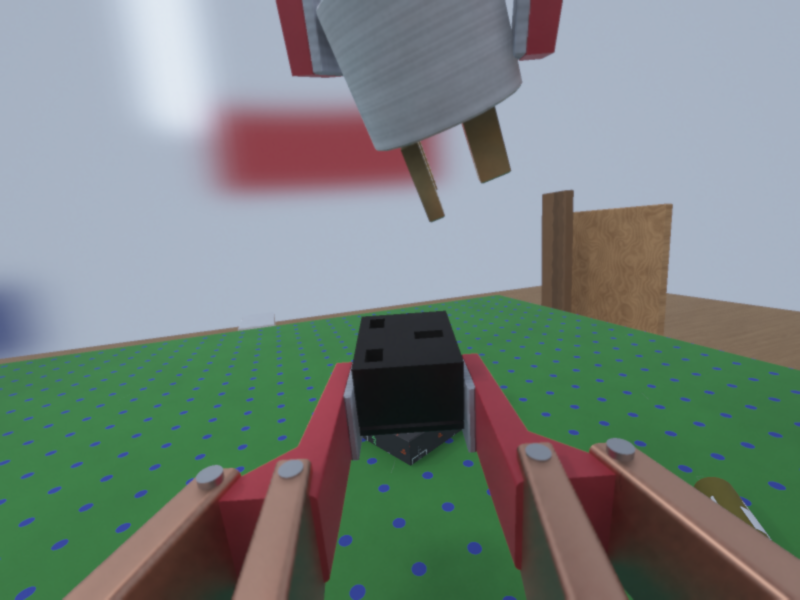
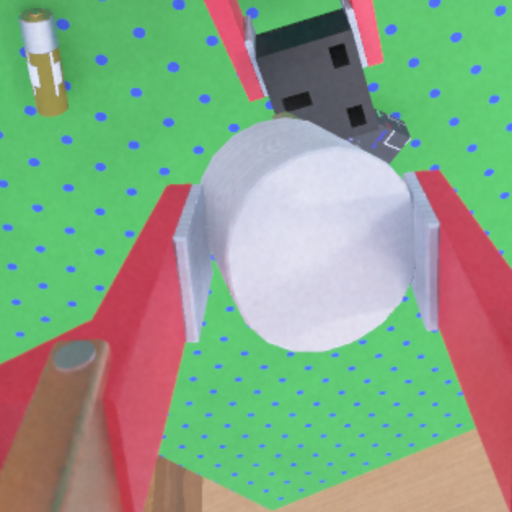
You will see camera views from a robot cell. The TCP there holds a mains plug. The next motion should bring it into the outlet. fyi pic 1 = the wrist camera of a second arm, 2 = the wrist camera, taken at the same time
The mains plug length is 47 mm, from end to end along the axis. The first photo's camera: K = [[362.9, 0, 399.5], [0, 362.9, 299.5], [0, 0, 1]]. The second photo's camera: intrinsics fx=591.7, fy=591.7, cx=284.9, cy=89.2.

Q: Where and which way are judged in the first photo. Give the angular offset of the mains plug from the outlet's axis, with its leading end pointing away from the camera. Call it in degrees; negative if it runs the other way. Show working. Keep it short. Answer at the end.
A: If it were straight, the mains plug would be seen about 85° from end-on
It's seen about 72° from end-on
Its rear end leans 85 - 72 = 13° towards the camera, so its leading end points away from the camera
Answer: 13
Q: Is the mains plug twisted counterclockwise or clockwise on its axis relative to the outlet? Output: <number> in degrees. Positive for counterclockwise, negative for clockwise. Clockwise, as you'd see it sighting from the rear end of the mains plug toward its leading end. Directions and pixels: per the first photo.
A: -4
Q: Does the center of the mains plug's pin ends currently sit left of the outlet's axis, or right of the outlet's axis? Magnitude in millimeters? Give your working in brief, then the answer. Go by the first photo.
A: Leading end at (467, 188), outlet at (405, 335)
Gap along the axis ≈ 44.3 mm
Pushed straight in, it lands at (467, 337)
Its miss has a component of 62.1 px right
Scale that way ≈ 3.19 px/mm
Offset = 62.1 / 3.19 = 19.5 mm
Answer: 19.5 mm right
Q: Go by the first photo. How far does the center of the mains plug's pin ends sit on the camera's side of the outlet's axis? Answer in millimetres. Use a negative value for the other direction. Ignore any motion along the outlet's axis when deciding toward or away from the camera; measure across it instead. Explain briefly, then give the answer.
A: The first photo: leading end at (467, 188), outlet at (405, 335)
The second photo: leading end at (258, 178), outlet at (319, 95)
Let g be the gap along the axis, d the offset away from the first photo's camera, and s the offset to the right in the first photo
s ≈ 19.5 mm
In the first photo it looks 37.8 mm out along the axis: 0.89 g + 0.45 d - 0.04 s = 37.8
In the second photo it looks 16.9 mm out along the axis: 0.43 g + 0.9 d - 0.01 s = 16.9
Solving: g = 44.5 mm, d = -2.3 mm
Answer: 2.3
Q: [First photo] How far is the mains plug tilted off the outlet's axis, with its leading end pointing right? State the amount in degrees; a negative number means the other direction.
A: 18
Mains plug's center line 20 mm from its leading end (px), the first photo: (442, 110)
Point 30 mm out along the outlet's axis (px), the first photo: (398, 243)
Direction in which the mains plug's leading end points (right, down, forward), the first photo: [0.39, 0.77, 0.50]
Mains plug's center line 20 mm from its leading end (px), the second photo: (282, 203)
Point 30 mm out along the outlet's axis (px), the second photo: (329, 141)
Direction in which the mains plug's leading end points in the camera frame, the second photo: [-0.30, -0.13, 0.94]
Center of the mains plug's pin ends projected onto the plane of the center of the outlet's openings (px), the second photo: (258, 101)
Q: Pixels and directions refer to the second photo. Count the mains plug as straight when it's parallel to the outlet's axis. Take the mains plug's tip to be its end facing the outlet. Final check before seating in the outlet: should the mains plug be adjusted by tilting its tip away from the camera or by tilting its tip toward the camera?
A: It should be adjusted by tilting its tip 15° toward the camera.
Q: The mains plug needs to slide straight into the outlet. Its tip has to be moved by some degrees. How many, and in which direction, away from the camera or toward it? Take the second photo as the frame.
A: 15 degrees, toward the camera.
